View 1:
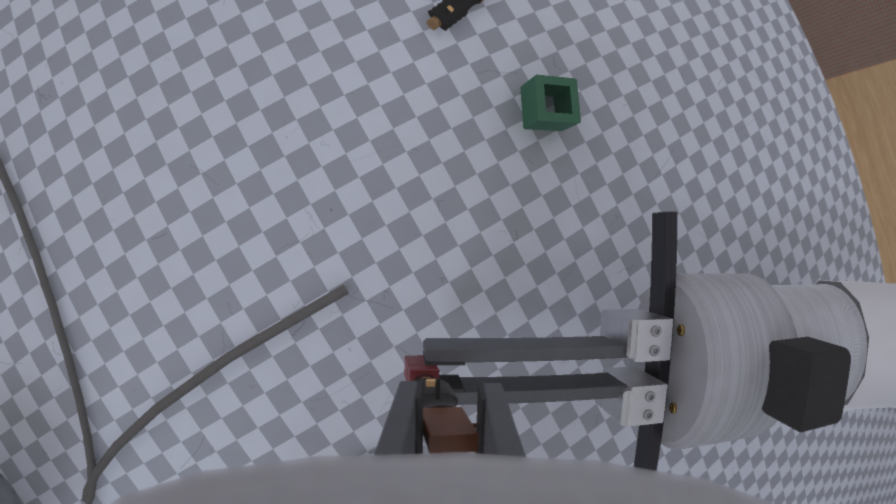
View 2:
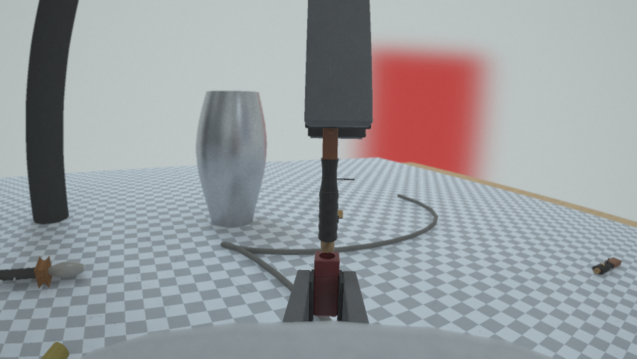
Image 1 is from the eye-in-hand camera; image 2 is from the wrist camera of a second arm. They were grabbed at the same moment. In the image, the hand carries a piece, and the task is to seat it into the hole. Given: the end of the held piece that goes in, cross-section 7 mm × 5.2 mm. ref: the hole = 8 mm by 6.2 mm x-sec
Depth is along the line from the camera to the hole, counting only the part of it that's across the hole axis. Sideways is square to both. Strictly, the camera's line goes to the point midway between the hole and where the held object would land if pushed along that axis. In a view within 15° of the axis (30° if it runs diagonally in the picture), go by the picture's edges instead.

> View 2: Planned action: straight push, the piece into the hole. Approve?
Yes. It's lined up and straight, so slide it straight in.
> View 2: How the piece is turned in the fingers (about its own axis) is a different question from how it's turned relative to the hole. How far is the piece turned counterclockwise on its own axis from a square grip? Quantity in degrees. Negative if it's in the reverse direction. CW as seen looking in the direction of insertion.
0
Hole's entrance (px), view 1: [424, 381]
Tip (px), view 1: [426, 383]
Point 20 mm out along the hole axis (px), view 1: [432, 398]
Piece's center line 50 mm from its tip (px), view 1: [450, 435]
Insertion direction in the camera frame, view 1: [-0.17, -0.03, 0.99]
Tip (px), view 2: [327, 249]
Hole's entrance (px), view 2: [327, 255]
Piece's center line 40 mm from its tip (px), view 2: [330, 143]
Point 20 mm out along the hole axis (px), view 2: [328, 204]
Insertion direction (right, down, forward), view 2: [-0.02, 0.99, 0.12]
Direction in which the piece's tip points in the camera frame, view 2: [-0.02, 0.99, 0.12]
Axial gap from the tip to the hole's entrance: 2.4 mm
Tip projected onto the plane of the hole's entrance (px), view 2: [327, 256]
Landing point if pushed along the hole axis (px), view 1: [425, 381]
